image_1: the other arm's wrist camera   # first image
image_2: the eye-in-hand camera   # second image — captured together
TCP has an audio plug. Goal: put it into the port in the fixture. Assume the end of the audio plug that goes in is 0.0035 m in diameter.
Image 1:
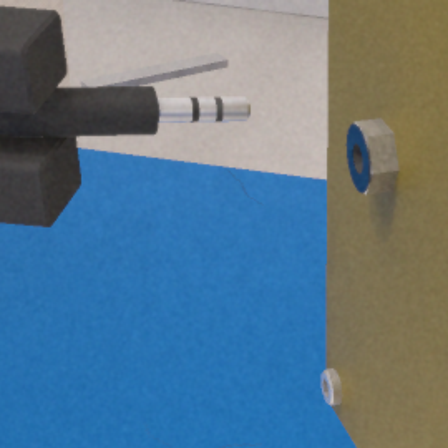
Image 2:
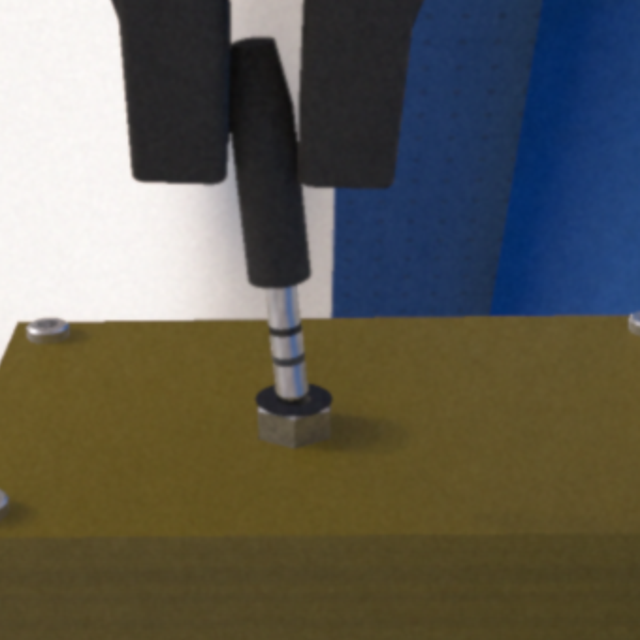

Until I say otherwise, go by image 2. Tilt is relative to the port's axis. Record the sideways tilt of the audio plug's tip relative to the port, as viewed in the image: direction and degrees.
Right, 5°
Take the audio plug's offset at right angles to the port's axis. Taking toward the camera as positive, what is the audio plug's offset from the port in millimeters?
19.7 mm
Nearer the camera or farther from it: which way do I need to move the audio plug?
Farther from it.
